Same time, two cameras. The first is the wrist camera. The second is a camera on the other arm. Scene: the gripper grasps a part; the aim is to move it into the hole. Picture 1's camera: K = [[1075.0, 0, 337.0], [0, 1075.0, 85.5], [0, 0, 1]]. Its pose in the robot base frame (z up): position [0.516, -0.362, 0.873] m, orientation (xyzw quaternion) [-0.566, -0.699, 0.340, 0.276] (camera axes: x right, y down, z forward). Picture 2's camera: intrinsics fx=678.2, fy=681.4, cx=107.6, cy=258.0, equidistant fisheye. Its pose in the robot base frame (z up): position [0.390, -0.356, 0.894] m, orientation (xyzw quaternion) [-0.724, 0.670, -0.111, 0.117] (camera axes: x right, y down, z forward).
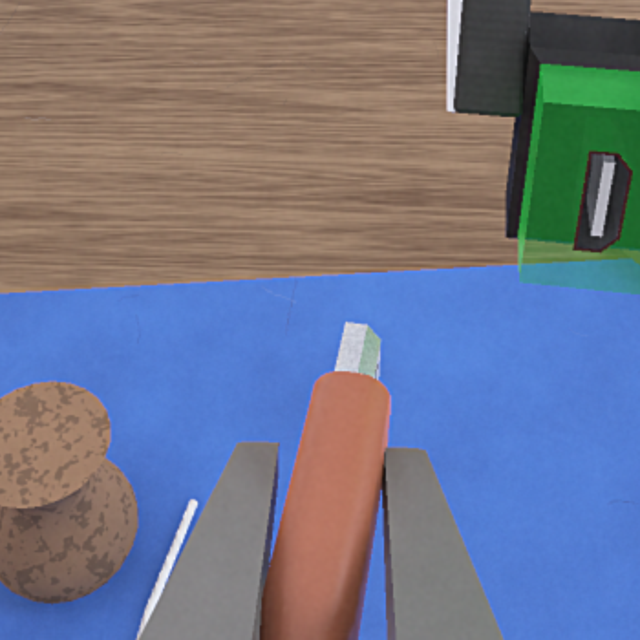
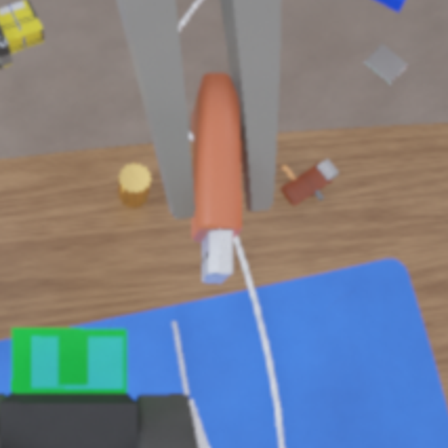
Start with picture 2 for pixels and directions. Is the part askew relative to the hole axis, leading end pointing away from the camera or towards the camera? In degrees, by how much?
towards, 1 degree

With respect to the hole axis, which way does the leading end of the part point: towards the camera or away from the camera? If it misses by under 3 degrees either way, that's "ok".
ok

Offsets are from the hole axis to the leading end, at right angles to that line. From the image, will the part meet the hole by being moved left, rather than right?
Yes

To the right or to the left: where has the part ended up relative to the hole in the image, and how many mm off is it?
To the right, 26.9 mm

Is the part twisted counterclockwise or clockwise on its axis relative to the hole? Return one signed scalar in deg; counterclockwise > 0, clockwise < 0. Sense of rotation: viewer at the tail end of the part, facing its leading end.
0

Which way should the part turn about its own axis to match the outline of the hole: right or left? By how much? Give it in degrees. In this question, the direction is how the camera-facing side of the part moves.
0 degrees

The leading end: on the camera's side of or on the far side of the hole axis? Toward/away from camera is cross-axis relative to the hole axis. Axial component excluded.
far side

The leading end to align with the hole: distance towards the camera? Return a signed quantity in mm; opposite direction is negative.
21.5

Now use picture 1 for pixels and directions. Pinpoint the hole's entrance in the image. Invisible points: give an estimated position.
(603, 203)

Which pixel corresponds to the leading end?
(362, 364)

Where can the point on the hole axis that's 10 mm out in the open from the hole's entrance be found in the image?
(610, 252)

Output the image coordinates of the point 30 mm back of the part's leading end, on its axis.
(320, 572)

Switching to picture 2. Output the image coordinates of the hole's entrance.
(73, 332)

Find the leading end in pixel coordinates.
(215, 278)

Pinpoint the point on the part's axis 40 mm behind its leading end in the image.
(214, 98)

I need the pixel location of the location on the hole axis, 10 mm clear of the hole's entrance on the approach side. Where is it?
(74, 275)

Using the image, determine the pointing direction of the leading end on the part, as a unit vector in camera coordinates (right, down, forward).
[-0.03, 0.98, -0.18]

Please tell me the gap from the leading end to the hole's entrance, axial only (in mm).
12.1 mm

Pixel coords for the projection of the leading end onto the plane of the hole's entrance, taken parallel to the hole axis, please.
(216, 337)

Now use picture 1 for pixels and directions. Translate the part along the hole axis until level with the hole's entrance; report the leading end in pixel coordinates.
(371, 302)

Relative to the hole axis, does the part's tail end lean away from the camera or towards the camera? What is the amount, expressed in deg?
away, 1 degree
